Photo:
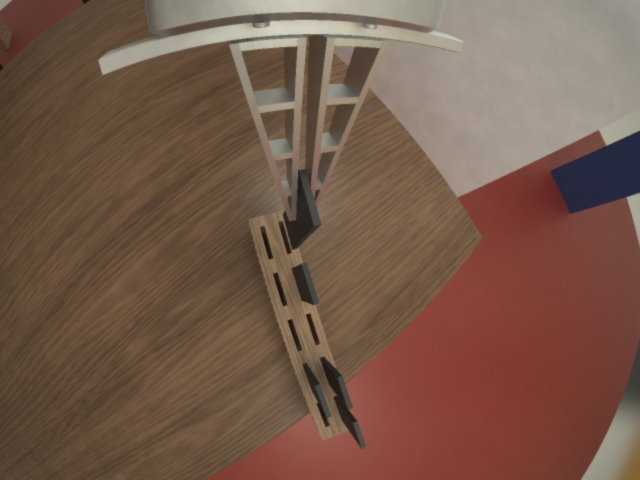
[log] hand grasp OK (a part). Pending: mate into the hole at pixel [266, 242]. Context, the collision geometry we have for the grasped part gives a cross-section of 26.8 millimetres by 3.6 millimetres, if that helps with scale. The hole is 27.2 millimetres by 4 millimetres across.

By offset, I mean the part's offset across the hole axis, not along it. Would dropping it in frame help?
Yes

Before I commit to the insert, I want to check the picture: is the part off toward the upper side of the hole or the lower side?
It's off toward the upper side in the picture.

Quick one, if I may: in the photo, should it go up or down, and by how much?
Down, 5.4 mm

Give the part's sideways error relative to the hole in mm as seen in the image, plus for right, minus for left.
+16.4 mm

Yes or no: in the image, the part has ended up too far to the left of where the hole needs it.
No
